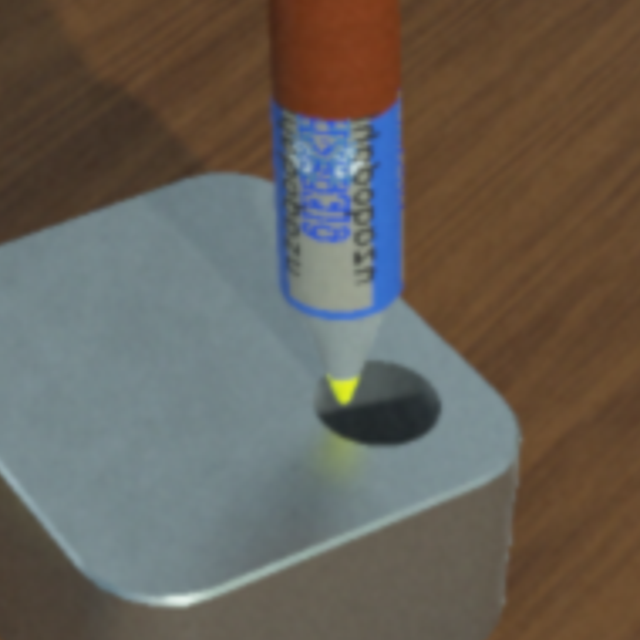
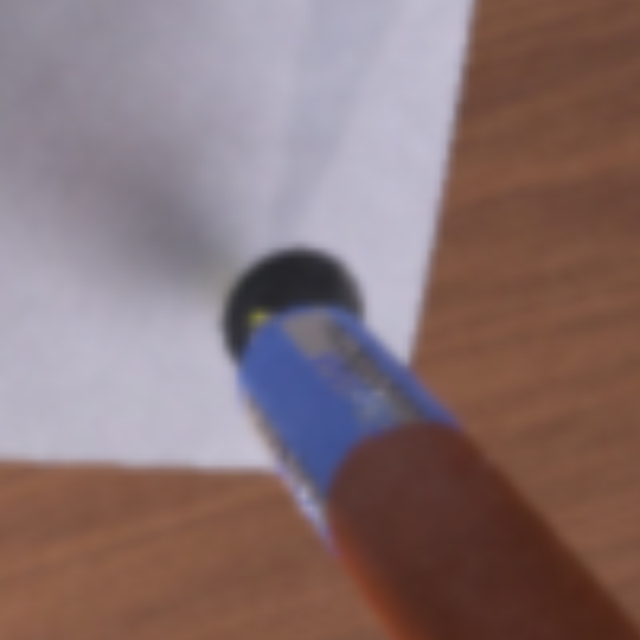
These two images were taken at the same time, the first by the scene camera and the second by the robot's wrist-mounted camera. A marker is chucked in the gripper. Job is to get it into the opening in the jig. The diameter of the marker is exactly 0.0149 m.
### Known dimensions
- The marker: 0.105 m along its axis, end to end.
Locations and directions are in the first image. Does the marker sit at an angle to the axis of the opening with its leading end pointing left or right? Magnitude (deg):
right, 4°
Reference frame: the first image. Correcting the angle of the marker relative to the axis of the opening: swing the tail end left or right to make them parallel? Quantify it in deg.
right, 4°
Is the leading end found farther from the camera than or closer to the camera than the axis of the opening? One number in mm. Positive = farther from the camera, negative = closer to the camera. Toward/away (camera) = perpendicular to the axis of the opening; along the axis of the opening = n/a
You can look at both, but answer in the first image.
-2.3
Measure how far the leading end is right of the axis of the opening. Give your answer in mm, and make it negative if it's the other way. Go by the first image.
-4.0
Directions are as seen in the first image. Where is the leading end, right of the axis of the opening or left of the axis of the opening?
left
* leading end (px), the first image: (343, 398)
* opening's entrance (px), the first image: (376, 402)
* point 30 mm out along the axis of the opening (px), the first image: (391, 212)
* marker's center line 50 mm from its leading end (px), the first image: (335, 66)
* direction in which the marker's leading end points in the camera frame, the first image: [0.09, 0.84, 0.53]
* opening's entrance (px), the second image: (294, 319)
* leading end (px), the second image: (260, 319)
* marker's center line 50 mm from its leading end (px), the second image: (422, 519)
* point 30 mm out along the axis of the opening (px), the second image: (399, 441)
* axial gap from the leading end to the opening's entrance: 2.3 mm
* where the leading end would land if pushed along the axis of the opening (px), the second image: (253, 311)
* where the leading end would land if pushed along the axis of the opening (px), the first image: (342, 412)
